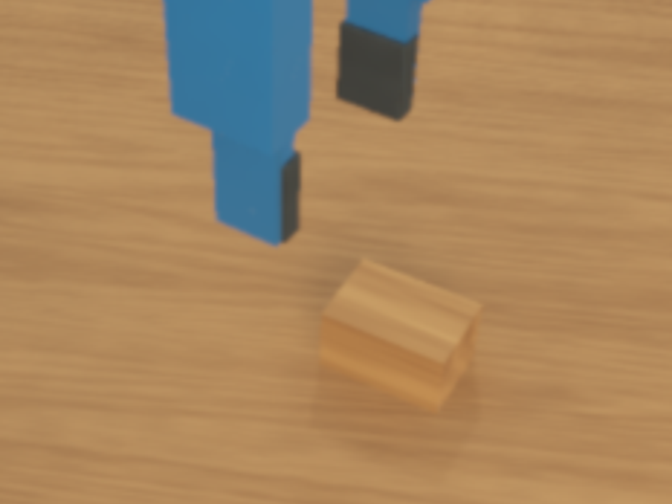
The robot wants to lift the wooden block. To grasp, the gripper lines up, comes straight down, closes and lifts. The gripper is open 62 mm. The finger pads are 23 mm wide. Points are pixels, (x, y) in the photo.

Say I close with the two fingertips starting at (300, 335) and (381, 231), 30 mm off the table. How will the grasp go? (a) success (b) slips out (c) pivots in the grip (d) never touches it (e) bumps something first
d
